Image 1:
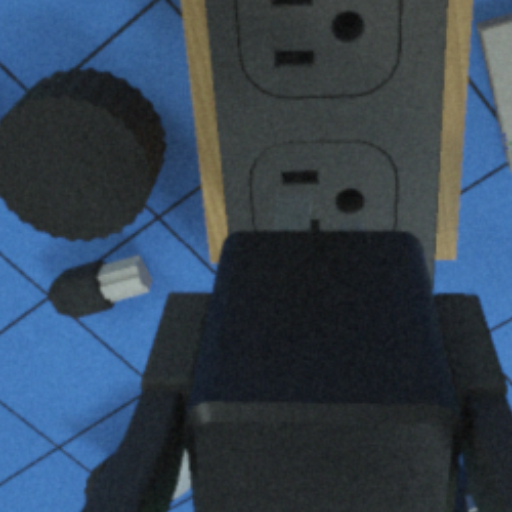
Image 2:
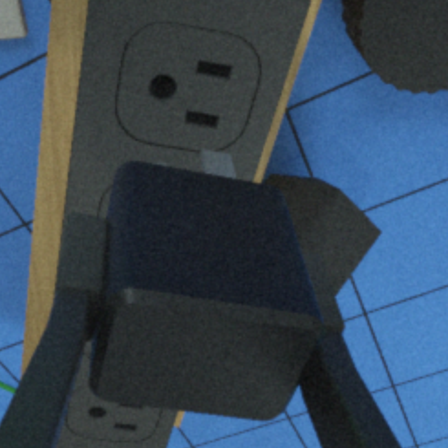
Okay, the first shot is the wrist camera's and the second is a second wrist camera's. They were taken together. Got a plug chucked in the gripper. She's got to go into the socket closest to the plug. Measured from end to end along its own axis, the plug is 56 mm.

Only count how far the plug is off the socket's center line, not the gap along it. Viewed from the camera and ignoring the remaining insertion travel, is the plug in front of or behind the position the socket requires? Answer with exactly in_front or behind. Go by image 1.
in_front
